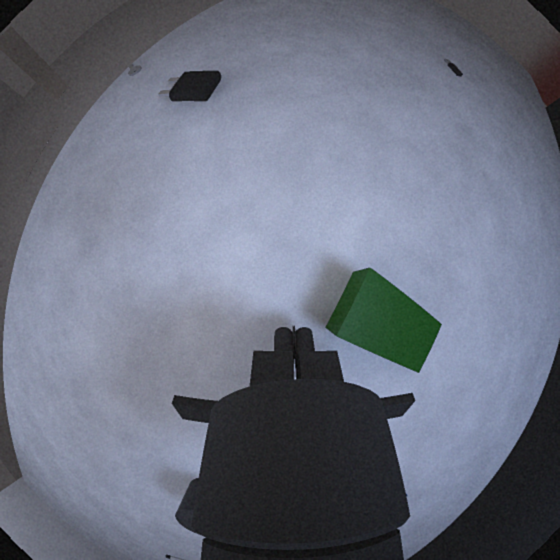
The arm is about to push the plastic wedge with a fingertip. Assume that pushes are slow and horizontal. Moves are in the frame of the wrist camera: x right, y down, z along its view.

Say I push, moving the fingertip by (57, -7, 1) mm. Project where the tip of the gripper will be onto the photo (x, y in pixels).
(374, 324)

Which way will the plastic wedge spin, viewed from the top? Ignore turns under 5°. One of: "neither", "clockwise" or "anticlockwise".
neither
